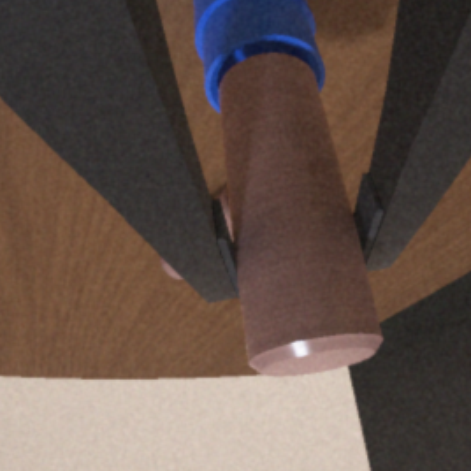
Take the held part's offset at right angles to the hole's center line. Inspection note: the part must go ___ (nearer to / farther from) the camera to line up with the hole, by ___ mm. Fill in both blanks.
Farther from, 1.1 mm
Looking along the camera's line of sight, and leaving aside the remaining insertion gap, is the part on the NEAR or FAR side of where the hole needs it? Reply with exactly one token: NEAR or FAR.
NEAR
